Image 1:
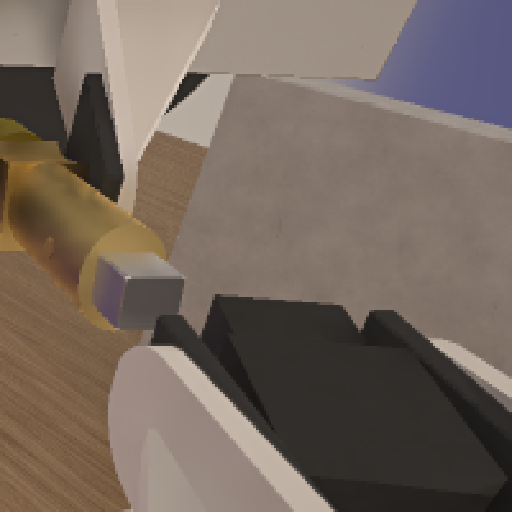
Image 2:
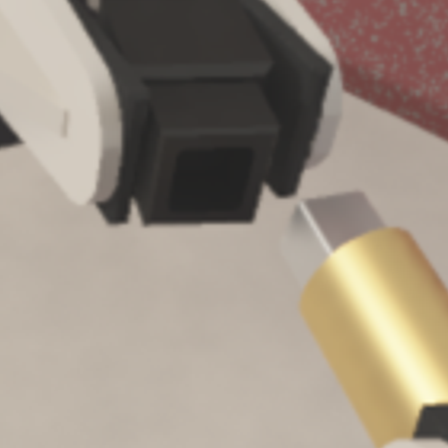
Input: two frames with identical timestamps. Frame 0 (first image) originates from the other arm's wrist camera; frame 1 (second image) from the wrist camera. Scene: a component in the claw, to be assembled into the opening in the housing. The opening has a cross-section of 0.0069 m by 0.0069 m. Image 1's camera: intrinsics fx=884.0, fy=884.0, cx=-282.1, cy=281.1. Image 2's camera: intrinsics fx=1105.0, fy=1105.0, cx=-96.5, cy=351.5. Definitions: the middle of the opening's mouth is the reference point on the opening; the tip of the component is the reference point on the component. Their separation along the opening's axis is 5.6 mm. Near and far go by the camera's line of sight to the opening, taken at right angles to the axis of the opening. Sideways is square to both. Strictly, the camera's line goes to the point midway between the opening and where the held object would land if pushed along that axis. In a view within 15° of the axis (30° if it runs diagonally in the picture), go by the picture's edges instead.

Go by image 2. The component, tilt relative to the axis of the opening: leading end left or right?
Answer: left
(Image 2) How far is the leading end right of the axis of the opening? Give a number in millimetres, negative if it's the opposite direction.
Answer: 6.8
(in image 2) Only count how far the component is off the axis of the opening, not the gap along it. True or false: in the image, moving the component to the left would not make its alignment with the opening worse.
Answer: True
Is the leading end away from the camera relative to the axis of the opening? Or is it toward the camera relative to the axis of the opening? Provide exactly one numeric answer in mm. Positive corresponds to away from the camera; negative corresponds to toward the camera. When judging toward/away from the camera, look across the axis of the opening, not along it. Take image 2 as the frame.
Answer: 4.5
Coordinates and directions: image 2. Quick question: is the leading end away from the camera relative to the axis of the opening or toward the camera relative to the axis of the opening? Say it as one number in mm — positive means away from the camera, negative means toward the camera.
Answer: 4.5
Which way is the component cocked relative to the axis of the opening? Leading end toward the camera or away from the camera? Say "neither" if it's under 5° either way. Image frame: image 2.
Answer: toward
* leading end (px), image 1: (151, 304)
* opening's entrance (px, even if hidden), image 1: (258, 343)
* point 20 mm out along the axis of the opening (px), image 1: (202, 237)
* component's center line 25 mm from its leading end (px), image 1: (62, 225)
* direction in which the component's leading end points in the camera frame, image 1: [0.00, 0.38, -0.93]
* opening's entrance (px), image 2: (210, 180)
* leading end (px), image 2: (319, 218)
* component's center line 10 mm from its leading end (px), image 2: (373, 307)
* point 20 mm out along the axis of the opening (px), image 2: (274, 331)
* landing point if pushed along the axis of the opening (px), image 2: (299, 180)
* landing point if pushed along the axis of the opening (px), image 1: (164, 337)
